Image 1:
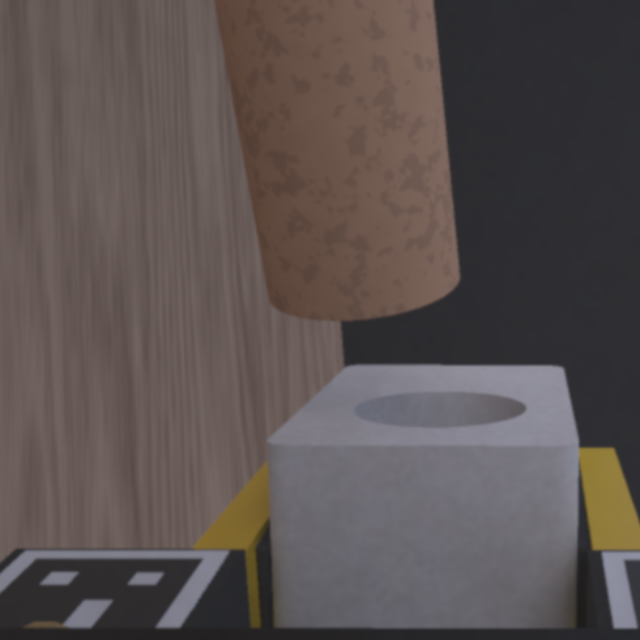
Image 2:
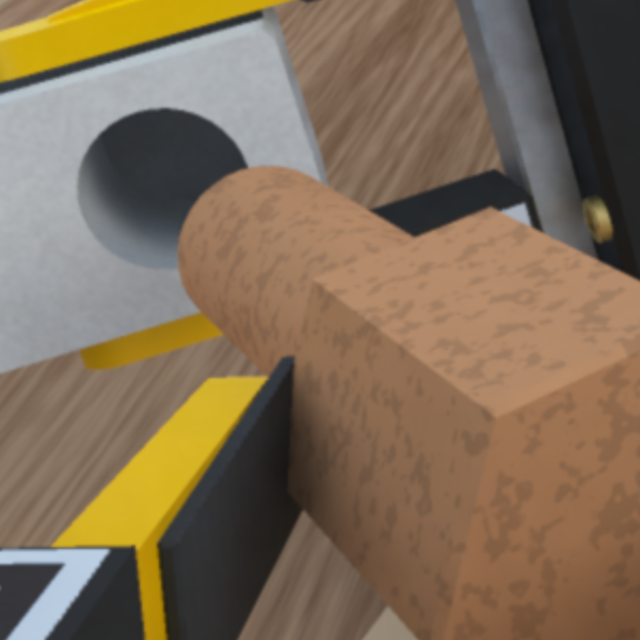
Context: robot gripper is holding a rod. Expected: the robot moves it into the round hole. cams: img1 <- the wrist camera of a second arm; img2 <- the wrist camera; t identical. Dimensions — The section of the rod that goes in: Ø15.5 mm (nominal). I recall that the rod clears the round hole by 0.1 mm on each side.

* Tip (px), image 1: (365, 284)
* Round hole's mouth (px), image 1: (440, 408)
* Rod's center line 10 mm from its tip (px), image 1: (348, 163)
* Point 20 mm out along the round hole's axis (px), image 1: (438, 185)
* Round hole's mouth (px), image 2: (165, 189)
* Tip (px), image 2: (265, 250)
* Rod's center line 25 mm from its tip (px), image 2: (363, 325)
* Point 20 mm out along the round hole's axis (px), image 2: (154, 244)
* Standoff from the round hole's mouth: 12.0 mm
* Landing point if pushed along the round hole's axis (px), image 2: (263, 217)
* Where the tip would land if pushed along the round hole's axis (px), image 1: (368, 427)
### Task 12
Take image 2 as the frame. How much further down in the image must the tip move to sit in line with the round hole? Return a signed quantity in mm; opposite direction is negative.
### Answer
-3.3
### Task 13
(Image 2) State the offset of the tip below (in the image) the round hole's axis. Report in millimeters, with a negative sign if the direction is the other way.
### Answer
3.3
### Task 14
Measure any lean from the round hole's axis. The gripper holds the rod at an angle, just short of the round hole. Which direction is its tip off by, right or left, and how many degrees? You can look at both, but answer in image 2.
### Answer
Left, 16.2 degrees
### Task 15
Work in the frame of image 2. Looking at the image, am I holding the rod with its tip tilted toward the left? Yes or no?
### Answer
Yes
